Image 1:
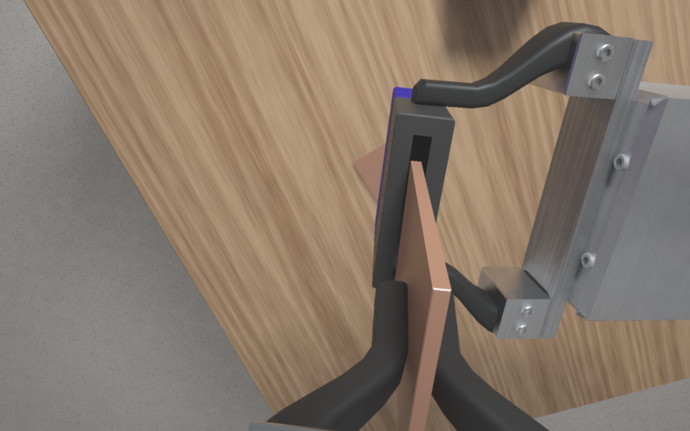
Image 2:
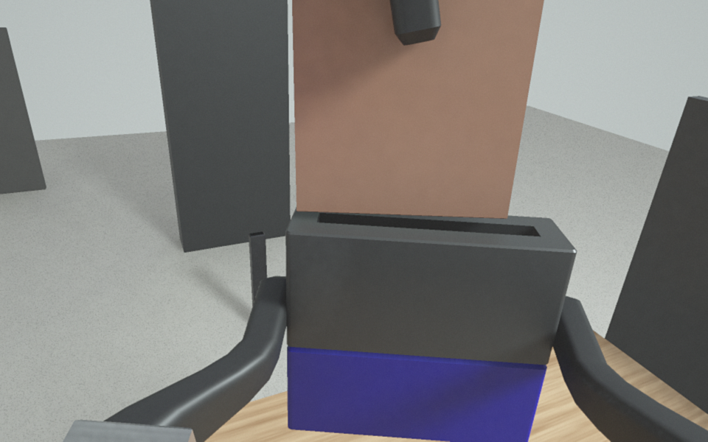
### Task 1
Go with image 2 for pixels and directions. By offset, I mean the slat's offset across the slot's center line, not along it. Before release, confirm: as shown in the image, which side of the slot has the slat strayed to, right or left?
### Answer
Left
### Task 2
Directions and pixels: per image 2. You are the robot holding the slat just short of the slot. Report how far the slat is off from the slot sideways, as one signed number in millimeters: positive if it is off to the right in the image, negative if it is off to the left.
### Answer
-5 mm
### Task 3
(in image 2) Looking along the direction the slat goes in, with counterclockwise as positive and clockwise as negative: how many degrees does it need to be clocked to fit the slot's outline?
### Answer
-1.5°
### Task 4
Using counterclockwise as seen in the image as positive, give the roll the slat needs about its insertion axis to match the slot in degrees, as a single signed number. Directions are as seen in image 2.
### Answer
-1.5
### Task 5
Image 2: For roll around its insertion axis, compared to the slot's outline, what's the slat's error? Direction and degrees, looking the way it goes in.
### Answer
Counterclockwise 1.5°
